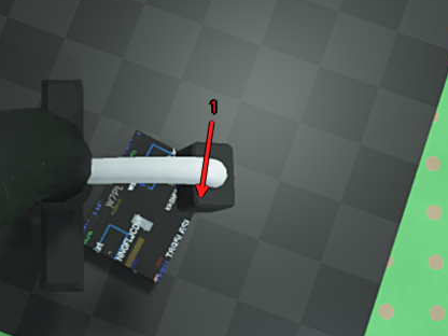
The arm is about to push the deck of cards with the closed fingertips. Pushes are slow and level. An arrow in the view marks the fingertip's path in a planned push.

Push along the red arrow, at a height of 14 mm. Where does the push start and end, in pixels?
From [211, 122] to [201, 194]

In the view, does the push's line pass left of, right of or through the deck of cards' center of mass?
Right of it

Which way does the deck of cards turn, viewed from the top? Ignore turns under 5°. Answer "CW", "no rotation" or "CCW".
CW
